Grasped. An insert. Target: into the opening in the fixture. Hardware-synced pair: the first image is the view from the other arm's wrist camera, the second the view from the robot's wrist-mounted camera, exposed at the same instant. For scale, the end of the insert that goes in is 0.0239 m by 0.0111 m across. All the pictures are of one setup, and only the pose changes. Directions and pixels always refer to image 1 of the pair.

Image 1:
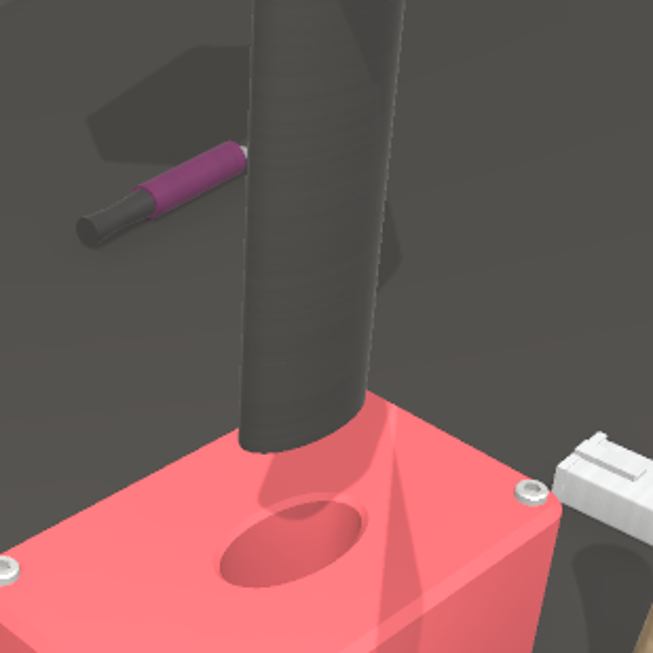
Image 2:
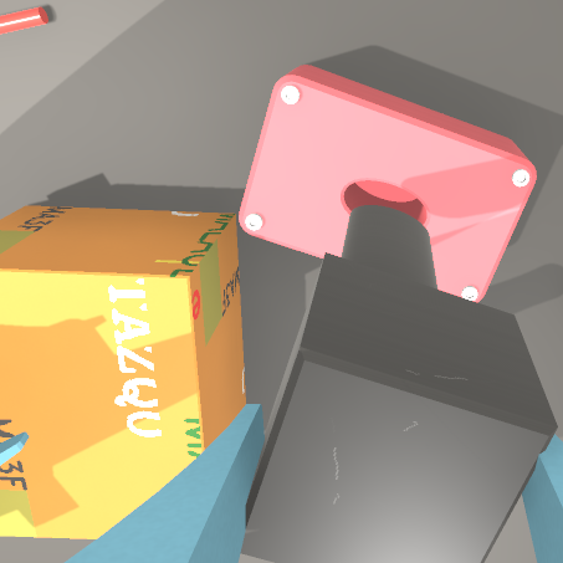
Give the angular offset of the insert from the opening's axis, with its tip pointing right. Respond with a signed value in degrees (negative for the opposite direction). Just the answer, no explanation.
0

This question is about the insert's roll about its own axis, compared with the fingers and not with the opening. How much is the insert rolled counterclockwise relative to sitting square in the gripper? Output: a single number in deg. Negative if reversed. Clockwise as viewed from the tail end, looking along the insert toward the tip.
-20

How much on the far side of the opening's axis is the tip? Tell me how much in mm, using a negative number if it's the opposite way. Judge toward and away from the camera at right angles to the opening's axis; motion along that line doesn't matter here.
1.4

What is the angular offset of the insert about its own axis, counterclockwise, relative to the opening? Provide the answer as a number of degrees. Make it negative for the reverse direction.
0

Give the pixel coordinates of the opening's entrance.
(292,537)

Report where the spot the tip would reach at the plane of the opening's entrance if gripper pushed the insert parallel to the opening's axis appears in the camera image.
(295,532)

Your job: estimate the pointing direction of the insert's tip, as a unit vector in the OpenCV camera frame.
[-0.04, 0.77, 0.64]

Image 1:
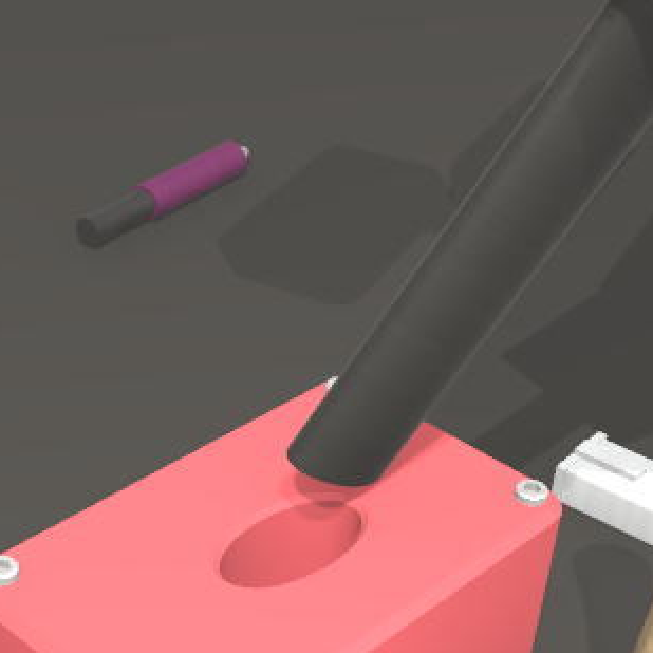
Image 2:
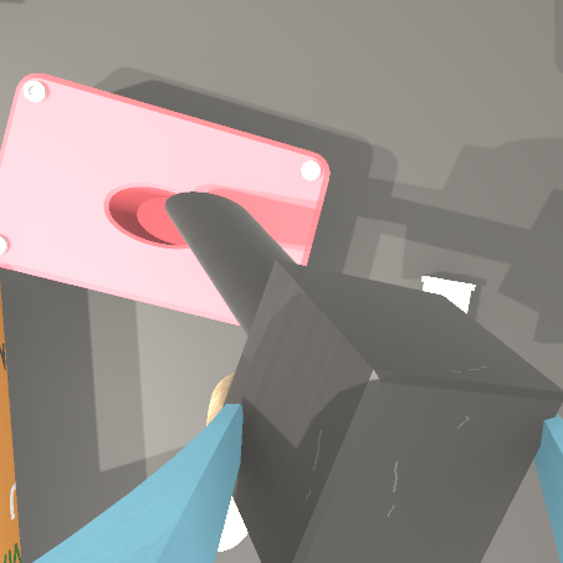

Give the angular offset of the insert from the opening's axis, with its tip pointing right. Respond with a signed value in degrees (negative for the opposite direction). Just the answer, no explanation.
-29

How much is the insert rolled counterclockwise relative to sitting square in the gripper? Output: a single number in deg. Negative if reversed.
-25

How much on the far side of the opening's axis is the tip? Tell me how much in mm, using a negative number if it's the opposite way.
12.5

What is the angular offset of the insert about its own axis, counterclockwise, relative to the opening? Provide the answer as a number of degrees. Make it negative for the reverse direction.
-1

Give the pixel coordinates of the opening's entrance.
(292,537)

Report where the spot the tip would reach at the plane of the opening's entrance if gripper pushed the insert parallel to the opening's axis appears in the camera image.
(332,491)

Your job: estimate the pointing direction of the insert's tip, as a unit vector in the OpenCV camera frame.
[-0.53, 0.72, 0.45]

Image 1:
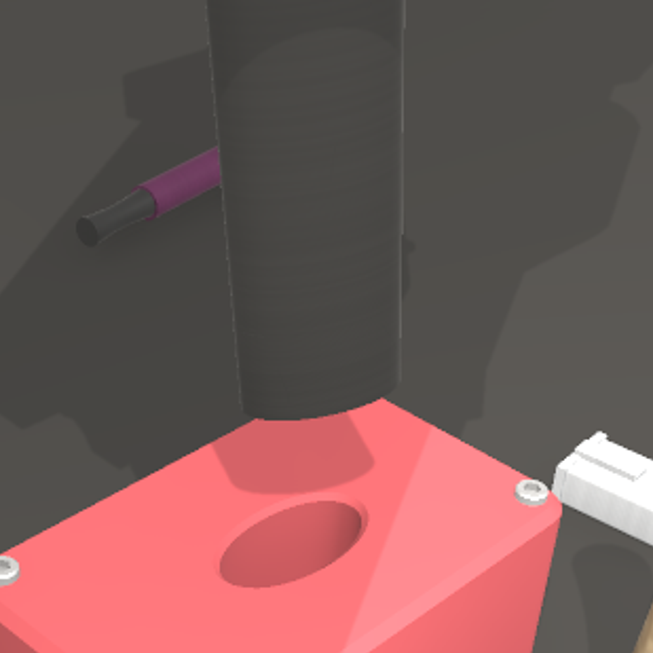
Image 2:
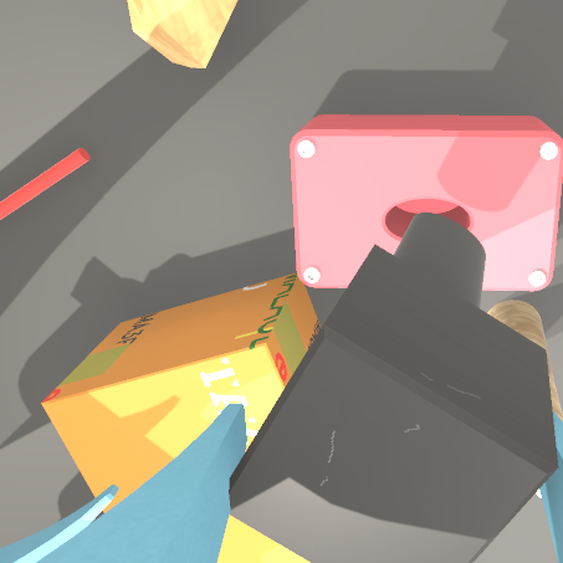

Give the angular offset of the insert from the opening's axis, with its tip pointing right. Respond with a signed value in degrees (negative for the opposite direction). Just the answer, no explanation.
5

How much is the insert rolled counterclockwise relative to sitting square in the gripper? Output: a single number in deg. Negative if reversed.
-30

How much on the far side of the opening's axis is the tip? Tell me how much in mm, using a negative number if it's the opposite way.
5.2

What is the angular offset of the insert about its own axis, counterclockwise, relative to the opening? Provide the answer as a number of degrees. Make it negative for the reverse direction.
-30

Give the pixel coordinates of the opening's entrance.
(292,537)

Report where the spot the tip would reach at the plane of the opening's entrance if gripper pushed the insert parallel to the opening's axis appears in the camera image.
(311,518)

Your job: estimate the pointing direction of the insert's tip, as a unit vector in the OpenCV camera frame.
[0.06, 0.71, 0.70]
